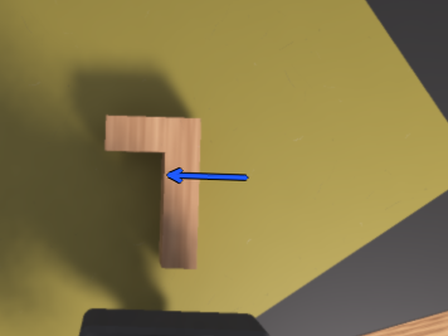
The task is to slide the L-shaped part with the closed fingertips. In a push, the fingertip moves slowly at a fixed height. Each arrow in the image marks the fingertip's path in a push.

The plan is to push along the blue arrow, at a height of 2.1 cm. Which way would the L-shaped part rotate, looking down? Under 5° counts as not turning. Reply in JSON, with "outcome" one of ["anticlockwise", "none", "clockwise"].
{"outcome": "none"}
